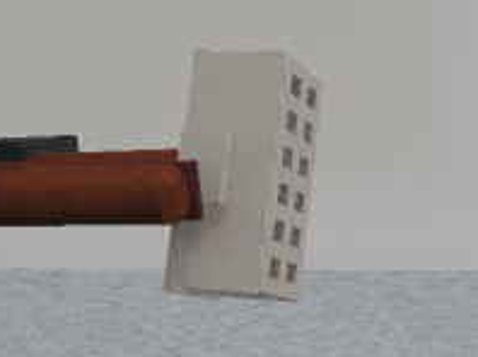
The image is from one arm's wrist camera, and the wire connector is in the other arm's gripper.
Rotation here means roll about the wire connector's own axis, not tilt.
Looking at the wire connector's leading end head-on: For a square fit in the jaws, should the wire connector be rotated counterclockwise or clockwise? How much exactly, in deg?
counterclockwise, 20.3°
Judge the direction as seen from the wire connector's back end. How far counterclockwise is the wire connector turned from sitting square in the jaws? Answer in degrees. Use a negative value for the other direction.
+20.3
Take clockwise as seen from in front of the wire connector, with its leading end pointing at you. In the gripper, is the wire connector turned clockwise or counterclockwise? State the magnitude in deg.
clockwise, 20.3°
